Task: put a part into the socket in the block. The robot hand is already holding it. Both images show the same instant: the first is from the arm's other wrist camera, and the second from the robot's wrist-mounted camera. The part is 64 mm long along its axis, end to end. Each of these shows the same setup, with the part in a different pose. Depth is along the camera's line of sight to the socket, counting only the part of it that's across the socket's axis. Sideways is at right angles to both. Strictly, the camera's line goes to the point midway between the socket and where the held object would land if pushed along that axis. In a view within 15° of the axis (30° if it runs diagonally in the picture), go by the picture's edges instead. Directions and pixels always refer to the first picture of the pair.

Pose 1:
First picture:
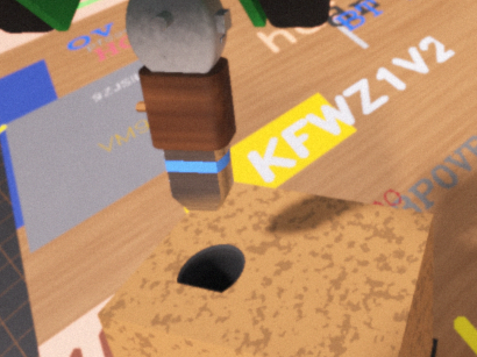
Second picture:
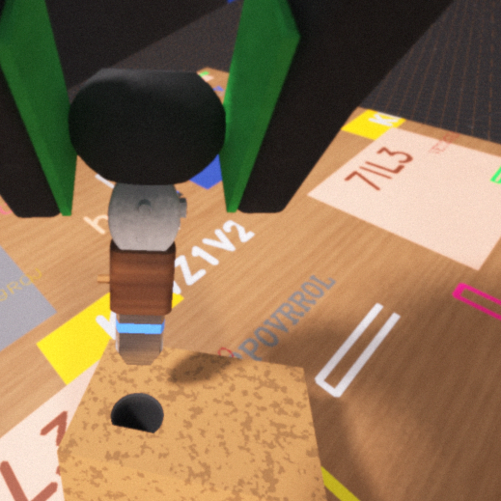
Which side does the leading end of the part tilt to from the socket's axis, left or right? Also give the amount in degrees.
left, 3°
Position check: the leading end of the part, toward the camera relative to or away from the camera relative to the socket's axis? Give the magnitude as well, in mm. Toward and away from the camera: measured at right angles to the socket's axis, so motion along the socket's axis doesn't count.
away, 2 mm
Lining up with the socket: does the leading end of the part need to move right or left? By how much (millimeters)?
left, 2 mm
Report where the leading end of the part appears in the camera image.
[206, 203]
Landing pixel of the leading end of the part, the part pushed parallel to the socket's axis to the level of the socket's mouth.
[219, 260]

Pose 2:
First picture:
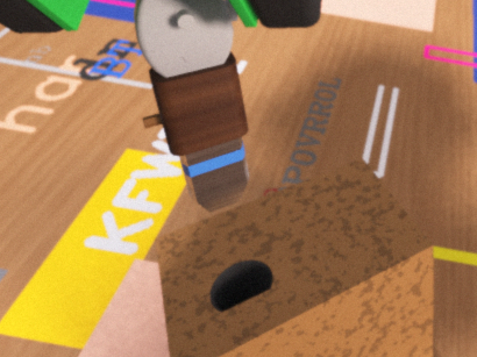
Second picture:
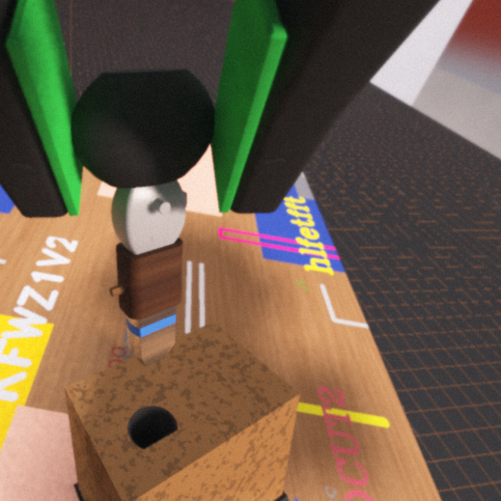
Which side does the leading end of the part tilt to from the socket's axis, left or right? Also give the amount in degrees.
0°
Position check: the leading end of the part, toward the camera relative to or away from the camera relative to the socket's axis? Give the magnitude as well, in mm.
0 mm
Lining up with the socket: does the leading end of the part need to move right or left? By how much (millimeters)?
0 mm
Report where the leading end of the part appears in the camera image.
[223, 200]
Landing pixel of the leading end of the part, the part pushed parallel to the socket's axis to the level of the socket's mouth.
[242, 286]

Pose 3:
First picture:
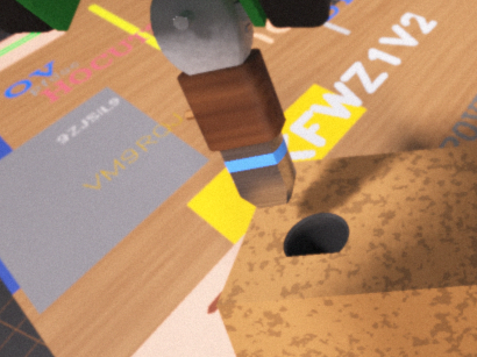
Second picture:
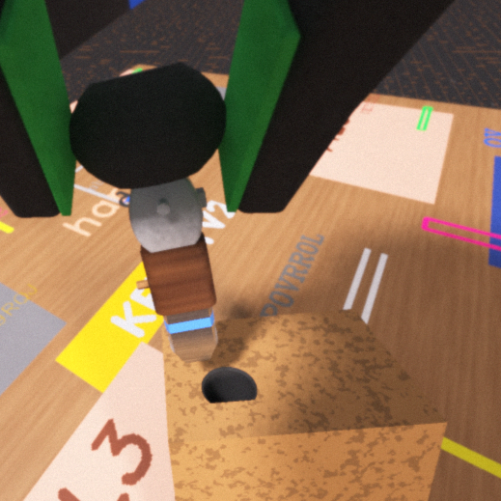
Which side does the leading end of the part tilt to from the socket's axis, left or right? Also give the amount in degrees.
right, 5°
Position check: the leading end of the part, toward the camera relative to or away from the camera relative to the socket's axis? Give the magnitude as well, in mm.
away, 4 mm
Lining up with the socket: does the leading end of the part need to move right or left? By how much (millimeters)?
right, 6 mm
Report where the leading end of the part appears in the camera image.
[275, 199]
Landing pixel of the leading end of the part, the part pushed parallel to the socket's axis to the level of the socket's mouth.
[284, 233]
